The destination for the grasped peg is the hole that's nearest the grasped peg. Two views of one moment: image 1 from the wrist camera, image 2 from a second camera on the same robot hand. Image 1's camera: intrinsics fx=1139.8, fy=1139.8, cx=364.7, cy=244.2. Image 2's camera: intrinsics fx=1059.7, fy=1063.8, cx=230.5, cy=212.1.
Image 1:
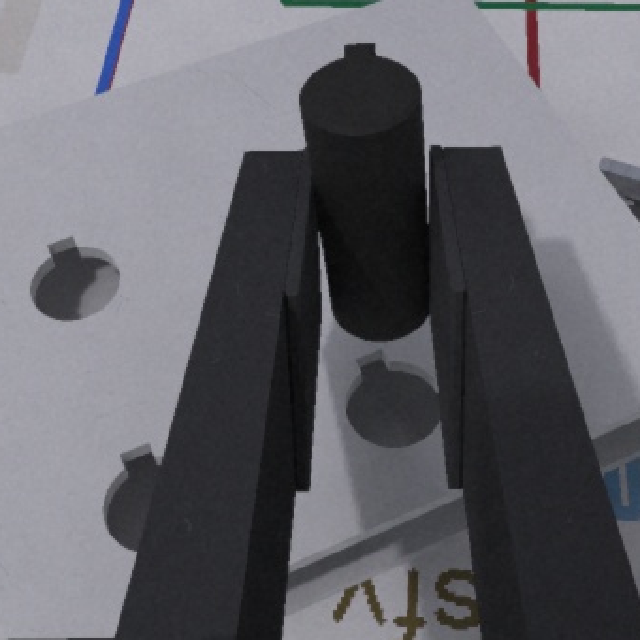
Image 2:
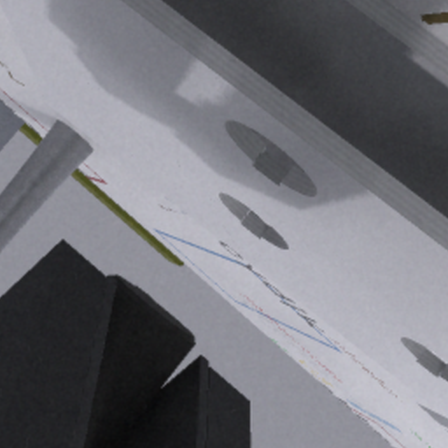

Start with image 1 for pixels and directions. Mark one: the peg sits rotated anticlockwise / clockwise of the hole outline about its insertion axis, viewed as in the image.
clockwise
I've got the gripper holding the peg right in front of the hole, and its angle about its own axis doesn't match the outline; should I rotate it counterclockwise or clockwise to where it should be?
Rotate it 23° counterclockwise.
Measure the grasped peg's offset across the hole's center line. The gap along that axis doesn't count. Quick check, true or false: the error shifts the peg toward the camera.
False
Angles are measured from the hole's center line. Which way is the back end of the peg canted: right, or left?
It's canted left.
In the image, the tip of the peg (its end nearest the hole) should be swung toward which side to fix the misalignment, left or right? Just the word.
left
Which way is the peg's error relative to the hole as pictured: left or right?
Left
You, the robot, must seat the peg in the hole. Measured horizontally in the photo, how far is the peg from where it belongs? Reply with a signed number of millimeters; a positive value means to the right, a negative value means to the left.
-1.1 mm
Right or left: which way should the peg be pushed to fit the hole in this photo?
It should be pushed to the right.
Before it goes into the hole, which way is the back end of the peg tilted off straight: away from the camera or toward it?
The back end is tilted 7° away from the camera.
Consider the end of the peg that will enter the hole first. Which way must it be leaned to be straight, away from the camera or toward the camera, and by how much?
Away from the camera, 7°
